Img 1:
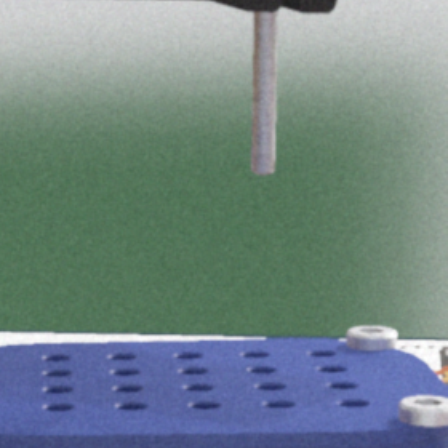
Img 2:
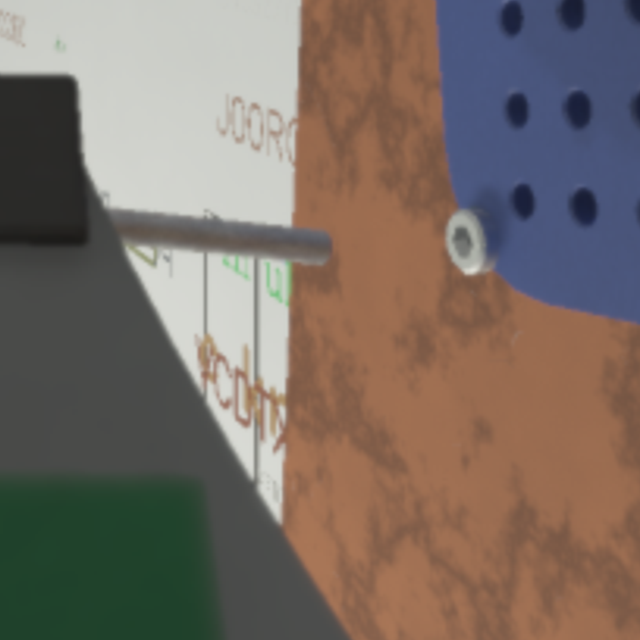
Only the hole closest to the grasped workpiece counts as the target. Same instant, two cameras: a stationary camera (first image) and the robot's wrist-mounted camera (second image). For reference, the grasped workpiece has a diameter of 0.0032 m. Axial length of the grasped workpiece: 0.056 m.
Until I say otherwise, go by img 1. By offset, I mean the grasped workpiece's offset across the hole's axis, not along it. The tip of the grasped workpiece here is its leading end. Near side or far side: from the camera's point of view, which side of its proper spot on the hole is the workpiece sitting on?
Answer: Far side

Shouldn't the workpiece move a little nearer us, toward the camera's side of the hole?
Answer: Yes

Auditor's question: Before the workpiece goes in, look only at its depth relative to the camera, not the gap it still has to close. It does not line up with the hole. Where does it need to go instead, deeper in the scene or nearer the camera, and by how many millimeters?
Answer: Nearer the camera, 1.5 mm

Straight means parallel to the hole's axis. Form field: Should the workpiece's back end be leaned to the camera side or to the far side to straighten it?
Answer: The back end should be leaned 11° to the far side.

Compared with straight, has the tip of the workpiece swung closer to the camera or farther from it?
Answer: farther

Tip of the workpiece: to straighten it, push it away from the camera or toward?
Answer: Toward

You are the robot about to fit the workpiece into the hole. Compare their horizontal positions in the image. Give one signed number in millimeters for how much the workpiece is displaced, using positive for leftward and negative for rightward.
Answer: -1.4 mm

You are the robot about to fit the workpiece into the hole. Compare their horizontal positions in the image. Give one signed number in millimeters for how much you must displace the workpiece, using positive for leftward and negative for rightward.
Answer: +1.4 mm

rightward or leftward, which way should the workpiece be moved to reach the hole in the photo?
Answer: leftward
